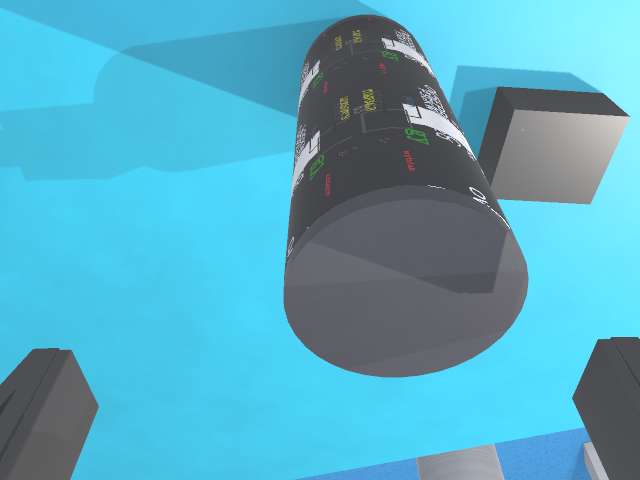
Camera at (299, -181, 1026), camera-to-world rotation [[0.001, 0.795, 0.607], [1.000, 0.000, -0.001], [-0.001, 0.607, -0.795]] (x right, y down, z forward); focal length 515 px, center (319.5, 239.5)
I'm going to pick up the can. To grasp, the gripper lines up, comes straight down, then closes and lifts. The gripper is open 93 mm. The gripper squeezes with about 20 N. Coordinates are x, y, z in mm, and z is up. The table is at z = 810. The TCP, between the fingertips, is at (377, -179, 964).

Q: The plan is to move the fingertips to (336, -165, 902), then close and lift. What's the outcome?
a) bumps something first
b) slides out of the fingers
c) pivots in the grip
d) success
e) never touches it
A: e

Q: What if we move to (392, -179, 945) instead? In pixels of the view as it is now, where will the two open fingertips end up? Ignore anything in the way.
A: (132, 352) and (530, 344)
